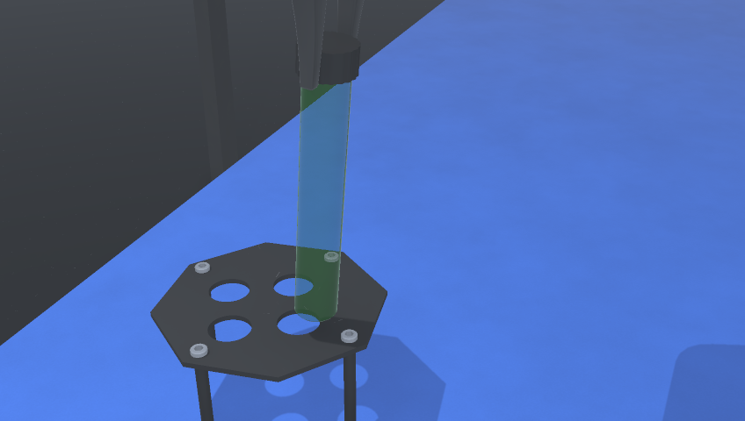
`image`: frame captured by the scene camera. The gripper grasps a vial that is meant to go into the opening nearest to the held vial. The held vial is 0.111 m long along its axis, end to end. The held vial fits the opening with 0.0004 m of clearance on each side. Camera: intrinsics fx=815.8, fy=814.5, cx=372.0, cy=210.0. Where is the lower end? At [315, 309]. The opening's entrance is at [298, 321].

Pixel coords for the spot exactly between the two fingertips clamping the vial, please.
[327, 75]
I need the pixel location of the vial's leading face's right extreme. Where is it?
[334, 309]
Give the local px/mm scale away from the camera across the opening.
1.5
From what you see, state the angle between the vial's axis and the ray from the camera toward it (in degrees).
51°
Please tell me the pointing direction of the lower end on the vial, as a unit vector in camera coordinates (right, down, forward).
[-0.07, 0.85, 0.53]
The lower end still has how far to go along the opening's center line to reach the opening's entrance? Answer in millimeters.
9 mm
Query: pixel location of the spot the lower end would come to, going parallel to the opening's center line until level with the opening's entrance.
[316, 327]
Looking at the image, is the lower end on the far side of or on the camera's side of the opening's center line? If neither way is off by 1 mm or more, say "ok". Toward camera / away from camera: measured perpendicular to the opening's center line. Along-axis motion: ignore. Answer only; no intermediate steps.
Camera's side
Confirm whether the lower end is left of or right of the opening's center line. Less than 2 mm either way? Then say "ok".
Right
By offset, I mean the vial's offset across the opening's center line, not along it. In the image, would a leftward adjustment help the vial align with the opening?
Yes
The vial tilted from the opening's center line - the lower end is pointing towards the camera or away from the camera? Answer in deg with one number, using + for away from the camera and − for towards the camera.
4
